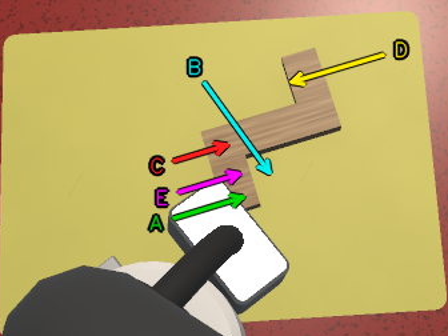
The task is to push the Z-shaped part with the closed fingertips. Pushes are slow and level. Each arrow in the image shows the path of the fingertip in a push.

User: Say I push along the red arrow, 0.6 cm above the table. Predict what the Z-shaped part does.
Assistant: It slides along with almost no turn.
